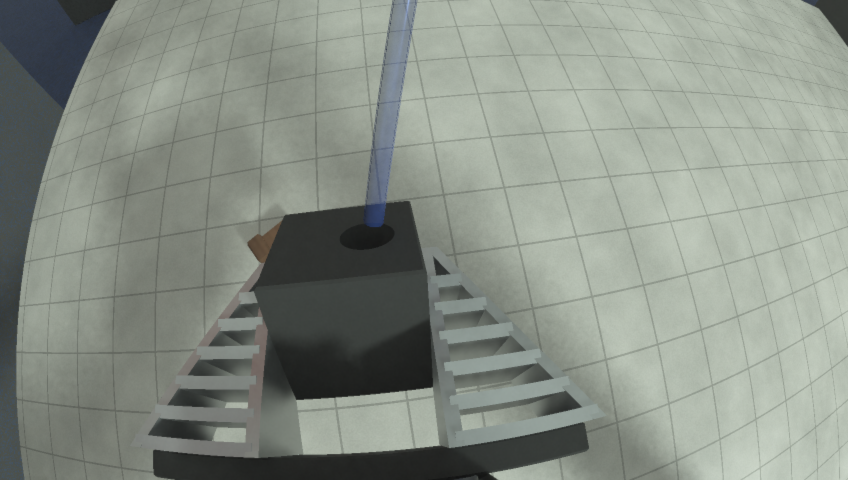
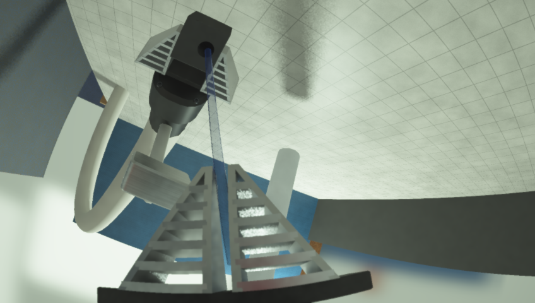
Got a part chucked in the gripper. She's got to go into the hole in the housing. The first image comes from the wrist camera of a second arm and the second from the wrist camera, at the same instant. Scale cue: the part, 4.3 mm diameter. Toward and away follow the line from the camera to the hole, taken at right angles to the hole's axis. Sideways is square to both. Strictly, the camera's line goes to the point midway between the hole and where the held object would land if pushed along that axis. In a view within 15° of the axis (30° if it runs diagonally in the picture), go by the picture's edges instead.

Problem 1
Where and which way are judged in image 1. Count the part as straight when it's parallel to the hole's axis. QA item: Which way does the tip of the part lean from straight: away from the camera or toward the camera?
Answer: The tip leans 6° away from the camera.
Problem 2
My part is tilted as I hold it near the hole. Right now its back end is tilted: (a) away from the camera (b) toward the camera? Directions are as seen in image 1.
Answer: b
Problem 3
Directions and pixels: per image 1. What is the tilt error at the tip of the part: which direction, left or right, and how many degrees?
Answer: Left, 12°
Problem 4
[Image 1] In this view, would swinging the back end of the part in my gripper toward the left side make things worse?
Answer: No
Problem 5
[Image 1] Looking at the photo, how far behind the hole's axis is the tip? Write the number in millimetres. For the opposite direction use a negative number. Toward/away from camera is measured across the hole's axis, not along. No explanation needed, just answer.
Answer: 0.5
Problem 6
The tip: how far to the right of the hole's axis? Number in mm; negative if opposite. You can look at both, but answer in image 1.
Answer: 1.7
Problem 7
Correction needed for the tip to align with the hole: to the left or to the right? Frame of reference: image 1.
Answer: Left
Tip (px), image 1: (373, 221)
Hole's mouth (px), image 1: (366, 235)
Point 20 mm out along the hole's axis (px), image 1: (354, 144)
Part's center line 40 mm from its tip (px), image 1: (400, 26)
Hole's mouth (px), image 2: (205, 49)
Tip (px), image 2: (207, 50)
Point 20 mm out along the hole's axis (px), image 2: (201, 57)
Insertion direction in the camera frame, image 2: [-0.09, -0.61, 0.79]
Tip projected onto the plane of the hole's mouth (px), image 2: (208, 49)
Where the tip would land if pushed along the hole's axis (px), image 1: (374, 233)
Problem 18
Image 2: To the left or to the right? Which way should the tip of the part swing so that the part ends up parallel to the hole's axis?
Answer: Right
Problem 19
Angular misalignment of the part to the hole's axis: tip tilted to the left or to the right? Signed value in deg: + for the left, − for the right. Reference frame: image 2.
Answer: 12
